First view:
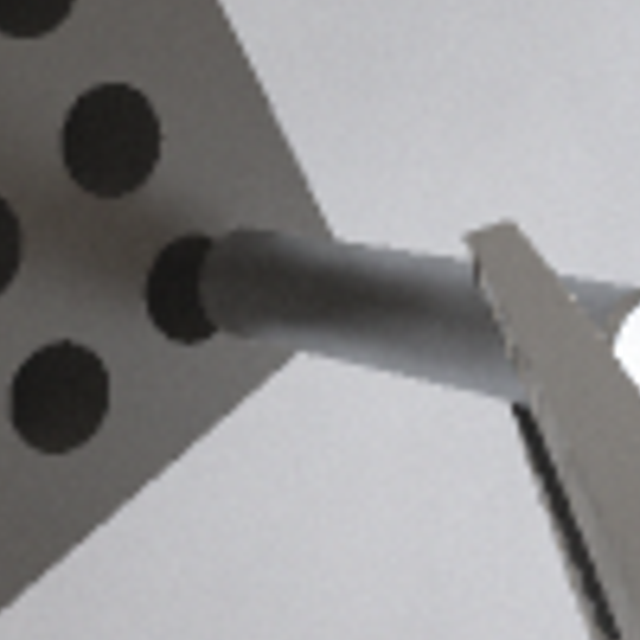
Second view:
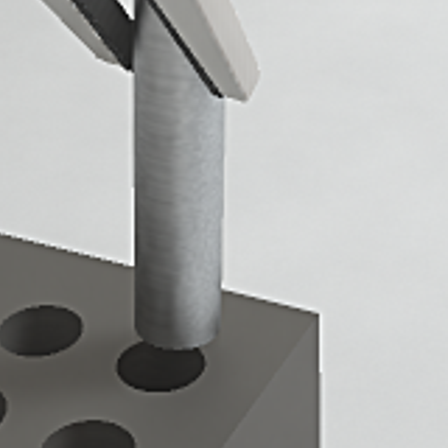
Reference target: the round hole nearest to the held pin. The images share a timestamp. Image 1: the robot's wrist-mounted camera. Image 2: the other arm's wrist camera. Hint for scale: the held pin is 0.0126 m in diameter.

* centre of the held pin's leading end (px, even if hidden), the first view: [237, 280]
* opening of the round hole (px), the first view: [192, 289]
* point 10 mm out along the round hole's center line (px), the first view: [242, 301]
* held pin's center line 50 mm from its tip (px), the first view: [584, 348]
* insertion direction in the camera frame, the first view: [-0.55, -0.18, 0.81]
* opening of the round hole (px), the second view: [160, 364]
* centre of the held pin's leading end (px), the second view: [177, 330]
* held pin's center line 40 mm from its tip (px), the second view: [179, 81]
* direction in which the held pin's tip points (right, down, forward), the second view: [-0.02, 0.92, 0.40]
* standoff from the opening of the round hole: 3.6 mm
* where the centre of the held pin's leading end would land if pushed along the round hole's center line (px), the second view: [178, 351]
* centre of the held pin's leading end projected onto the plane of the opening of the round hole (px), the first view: [219, 277]
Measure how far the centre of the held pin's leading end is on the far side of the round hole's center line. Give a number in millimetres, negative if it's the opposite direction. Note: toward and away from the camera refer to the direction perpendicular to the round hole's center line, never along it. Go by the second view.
2.8
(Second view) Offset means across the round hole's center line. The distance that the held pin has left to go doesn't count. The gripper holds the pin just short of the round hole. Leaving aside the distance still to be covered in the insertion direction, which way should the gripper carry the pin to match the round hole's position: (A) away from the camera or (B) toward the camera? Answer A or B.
B
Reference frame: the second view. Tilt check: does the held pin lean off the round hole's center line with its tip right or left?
left
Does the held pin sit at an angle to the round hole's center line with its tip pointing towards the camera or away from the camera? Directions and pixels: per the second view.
towards
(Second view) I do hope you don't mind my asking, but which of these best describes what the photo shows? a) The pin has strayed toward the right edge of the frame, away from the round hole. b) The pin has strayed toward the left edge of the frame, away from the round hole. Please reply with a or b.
a
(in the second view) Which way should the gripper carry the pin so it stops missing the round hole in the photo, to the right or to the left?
It should carry it to the left.
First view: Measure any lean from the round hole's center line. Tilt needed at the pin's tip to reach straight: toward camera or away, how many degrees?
Away, 4°
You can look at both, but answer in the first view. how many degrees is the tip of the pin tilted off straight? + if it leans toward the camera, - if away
+4°
